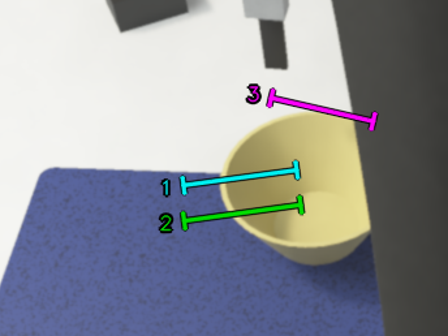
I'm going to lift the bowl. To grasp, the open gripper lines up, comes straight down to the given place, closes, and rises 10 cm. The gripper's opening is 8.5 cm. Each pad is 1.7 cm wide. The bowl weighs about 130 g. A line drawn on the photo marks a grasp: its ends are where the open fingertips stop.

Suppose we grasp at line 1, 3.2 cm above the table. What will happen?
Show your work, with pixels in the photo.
Open fingertips: [183, 185] and [296, 170]
Way in: clear.
The fingers overlap it by 2.6 cm from their tips.
Width at the pads: 2.6 cm
Once gripped, the pads press on it about 20° from head-on.
Weight: about 130 g
Center of mass: [314, 204], 5.7 cm horizontally from the middle of where it's gripped
That's more twist than the pads can resist.
Answer: It swings in the fingers, since they grip too far from its center of mass.
